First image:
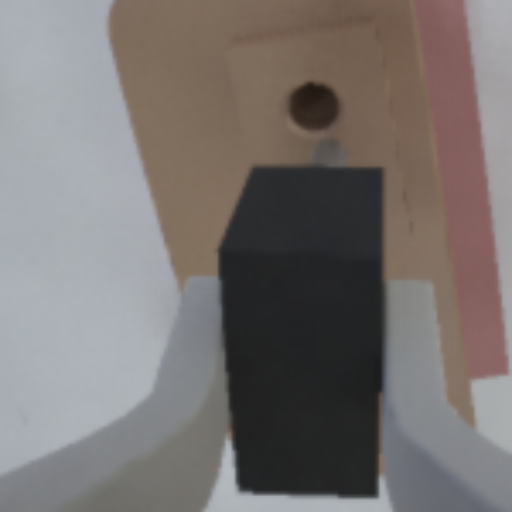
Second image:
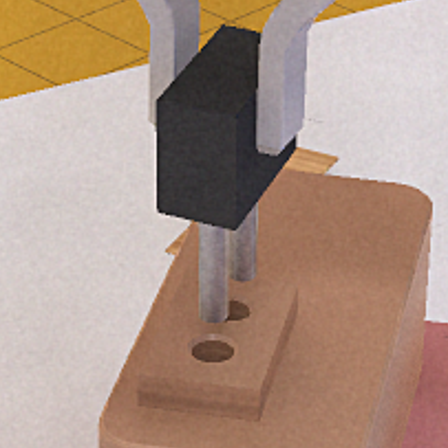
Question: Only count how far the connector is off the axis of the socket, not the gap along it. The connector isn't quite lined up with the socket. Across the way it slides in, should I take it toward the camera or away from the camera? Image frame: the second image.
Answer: toward

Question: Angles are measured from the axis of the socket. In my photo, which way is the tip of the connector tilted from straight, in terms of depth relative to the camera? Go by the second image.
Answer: Away from the camera

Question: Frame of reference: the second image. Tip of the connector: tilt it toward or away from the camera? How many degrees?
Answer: Toward, 4°

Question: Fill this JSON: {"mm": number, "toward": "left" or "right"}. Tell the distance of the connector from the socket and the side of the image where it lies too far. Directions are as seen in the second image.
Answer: {"mm": 1, "toward": "right"}

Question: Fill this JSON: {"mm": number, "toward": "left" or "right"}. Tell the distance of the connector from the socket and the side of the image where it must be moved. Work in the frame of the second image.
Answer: {"mm": 1, "toward": "left"}

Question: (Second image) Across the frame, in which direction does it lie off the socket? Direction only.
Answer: right

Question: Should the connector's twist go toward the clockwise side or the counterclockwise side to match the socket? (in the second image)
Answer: counterclockwise

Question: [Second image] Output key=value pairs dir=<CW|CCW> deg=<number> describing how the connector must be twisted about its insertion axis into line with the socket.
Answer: dir=CCW deg=10
